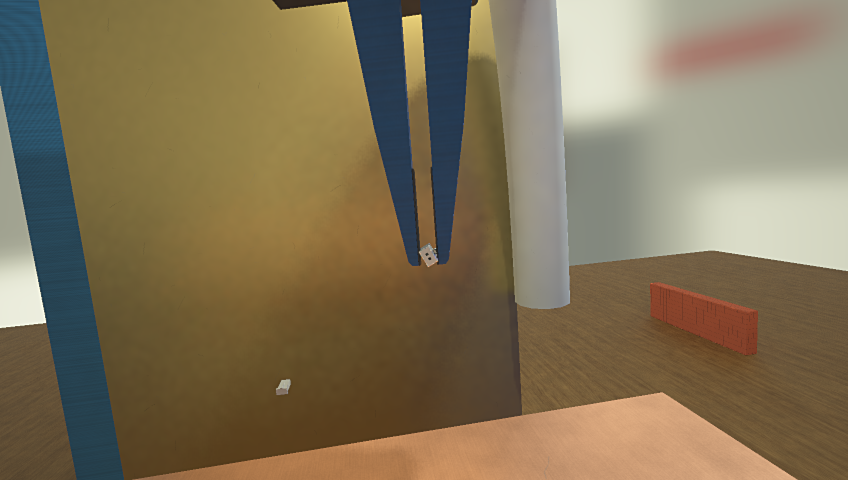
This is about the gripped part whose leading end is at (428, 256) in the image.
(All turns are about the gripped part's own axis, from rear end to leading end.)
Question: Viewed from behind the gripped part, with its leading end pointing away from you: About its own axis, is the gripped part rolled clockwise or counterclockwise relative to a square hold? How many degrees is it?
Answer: clockwise, 28°
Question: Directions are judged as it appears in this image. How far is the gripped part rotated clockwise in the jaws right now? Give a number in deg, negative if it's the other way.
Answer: -28
